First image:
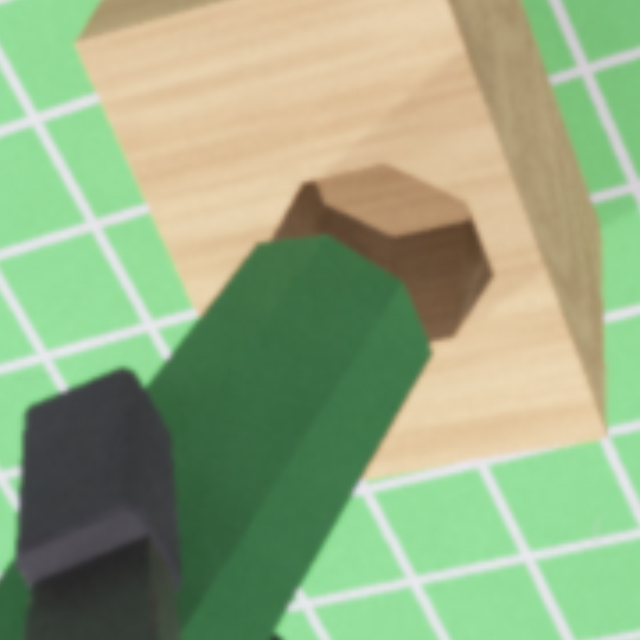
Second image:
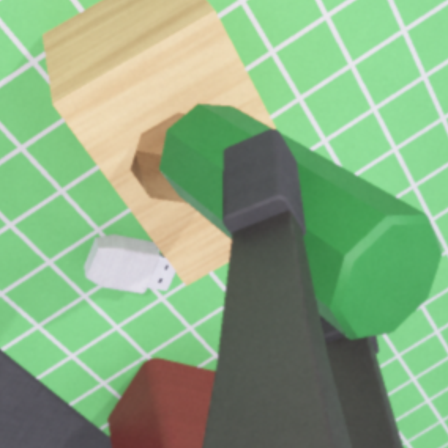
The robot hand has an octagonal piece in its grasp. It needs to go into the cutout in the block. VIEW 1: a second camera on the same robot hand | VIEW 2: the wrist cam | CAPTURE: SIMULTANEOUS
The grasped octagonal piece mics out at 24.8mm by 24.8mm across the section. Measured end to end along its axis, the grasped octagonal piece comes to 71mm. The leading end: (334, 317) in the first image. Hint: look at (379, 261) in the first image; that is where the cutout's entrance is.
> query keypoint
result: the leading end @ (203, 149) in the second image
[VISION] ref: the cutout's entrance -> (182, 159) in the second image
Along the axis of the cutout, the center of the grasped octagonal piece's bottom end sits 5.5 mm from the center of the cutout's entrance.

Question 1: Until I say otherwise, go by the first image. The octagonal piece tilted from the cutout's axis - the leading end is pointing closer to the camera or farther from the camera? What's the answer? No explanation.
closer

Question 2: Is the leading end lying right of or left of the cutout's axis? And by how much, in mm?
4.0 mm left

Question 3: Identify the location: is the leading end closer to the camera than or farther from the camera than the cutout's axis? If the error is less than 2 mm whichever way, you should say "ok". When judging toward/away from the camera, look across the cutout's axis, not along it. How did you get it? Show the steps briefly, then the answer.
The first image: leading end at (334, 317), cutout at (379, 261)
The second image: leading end at (203, 149), cutout at (182, 159)
Let g be the gap along the axis, d the offset away from the first image's camera, and s the offset to the right in the first image
s ≈ -4.0 mm
In the first image it looks 7.8 mm out along the axis: 0.57 g + 0.82 d + 0.01 s = 7.8
In the second image it looks -0.3 mm out along the axis: 0.53 g - 0.79 d - 0.31 s = -0.3
Solving: g = 5.6 mm, d = 5.7 mm
Answer: farther

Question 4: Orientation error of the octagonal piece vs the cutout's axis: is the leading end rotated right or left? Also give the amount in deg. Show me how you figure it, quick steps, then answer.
Leading end at (334, 317)
30 mm back along its center line: (223, 484)
If it were straight, that would be at (297, 485)
The difference has a component of 74.1 px left
At about 9.35 px/mm, that's 74.1 / 9.35 = 7.9 mm
Its tail end leans asin(7.9 / 30) = 15° that way, so its leading end points right
Answer: 15° right
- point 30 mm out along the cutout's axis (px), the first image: (349, 418)
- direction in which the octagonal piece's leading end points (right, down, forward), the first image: [0.46, -0.44, 0.77]
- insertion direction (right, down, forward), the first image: [0.20, -0.40, 0.89]
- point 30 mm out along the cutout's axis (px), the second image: (210, 223)
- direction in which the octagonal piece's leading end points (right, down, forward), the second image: [-0.51, -0.36, 0.78]
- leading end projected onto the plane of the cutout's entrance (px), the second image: (198, 139)
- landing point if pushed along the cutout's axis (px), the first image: (339, 291)
